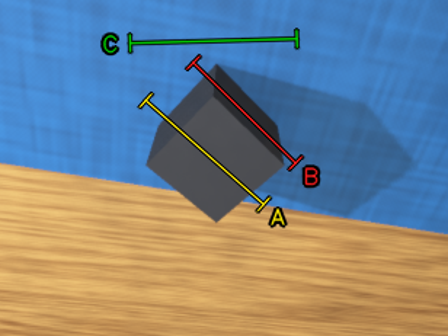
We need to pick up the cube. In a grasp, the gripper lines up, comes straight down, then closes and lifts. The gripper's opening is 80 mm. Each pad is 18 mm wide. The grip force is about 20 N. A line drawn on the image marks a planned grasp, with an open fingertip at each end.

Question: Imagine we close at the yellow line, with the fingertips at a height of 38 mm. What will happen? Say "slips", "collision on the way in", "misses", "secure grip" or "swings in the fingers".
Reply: secure grip
